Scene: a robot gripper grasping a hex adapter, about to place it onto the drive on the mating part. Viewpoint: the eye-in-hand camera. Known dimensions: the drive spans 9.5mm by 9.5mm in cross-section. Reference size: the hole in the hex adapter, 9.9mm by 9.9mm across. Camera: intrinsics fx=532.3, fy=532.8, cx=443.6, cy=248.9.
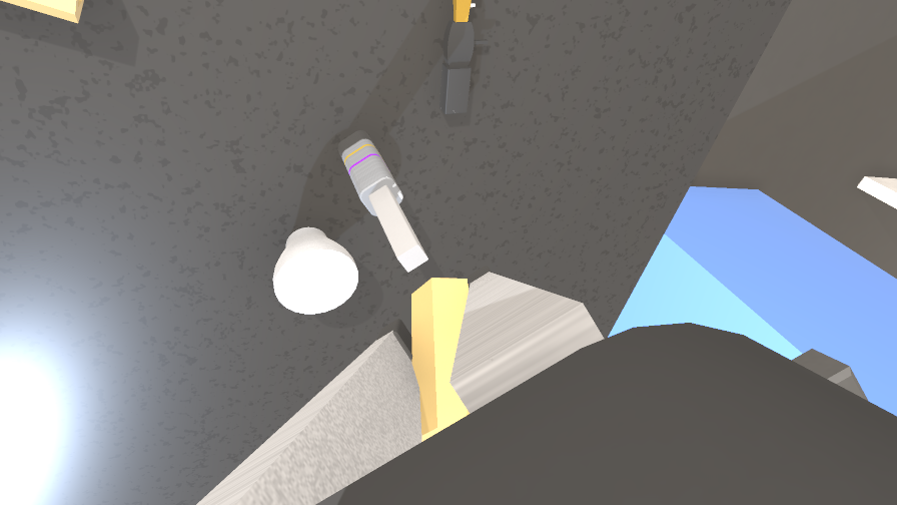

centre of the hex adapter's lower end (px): (445, 294)
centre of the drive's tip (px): (413, 258)
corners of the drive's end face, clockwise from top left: (396, 257), (417, 244), (428, 259), (408, 272)
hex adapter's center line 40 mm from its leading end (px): (452, 410)
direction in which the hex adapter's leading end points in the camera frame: [-0.05, -0.79, 0.61]
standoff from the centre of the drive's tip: 0.0268 m
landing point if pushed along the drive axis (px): (421, 248)
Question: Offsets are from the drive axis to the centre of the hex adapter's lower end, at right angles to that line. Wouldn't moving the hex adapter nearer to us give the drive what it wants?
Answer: No
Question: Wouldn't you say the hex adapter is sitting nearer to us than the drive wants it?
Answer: Yes
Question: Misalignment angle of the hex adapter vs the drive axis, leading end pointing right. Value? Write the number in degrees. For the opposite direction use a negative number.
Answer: 21
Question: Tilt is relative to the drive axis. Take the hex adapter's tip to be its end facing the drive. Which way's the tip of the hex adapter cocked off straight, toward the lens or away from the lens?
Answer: Toward
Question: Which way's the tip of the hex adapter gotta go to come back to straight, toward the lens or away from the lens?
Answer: Away
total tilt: 22 degrees
